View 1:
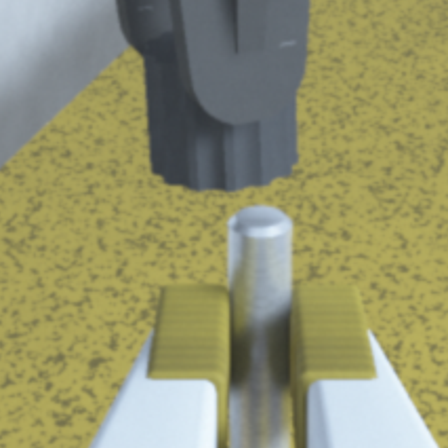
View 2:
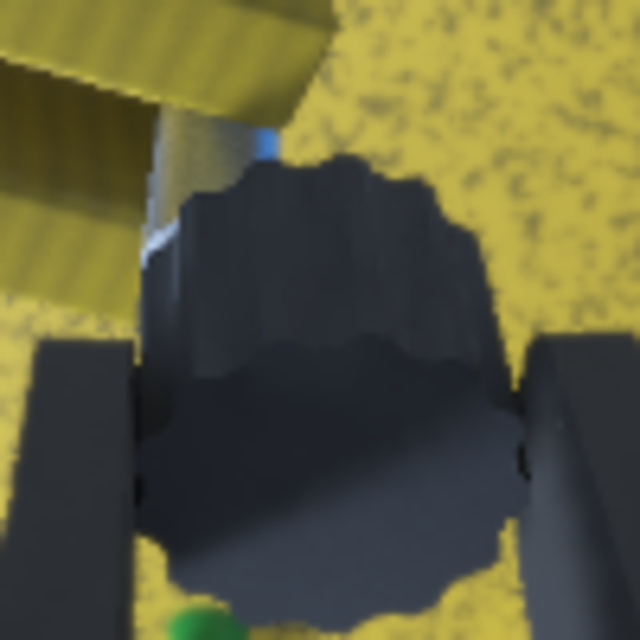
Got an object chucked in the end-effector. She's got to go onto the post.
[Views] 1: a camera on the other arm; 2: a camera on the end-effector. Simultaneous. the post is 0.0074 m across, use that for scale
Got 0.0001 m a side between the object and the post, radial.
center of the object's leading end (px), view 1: [224, 163]
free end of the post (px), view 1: [260, 216]
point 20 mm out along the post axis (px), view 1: [260, 53]
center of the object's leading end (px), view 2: [313, 302]
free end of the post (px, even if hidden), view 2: [210, 280]
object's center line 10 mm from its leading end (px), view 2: [325, 429]
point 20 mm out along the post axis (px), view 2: [192, 546]
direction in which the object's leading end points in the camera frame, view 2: [0.00, -0.37, 0.93]
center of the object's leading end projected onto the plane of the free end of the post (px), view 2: [312, 245]
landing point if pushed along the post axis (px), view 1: [224, 202]

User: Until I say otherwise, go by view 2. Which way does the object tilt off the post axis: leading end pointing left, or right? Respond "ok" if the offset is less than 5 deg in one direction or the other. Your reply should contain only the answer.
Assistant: ok

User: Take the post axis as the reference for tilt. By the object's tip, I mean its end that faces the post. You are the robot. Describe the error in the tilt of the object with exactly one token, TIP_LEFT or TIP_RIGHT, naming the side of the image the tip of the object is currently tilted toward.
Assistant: TIP_LEFT

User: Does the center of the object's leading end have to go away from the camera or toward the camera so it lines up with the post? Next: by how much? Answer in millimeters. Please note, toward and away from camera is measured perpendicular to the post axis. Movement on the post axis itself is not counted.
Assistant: away, 2.4 mm

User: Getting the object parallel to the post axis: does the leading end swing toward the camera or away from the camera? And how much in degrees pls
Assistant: toward, 1 deg

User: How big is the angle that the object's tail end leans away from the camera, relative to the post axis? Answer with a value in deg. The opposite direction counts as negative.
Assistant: -1

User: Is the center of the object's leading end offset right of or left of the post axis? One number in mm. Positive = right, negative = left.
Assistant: 5.3

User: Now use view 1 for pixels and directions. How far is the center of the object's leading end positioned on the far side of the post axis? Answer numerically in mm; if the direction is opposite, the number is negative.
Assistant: 4.0

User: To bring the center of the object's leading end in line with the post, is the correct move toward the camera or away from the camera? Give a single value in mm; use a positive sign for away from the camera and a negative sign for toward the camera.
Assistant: -4.0
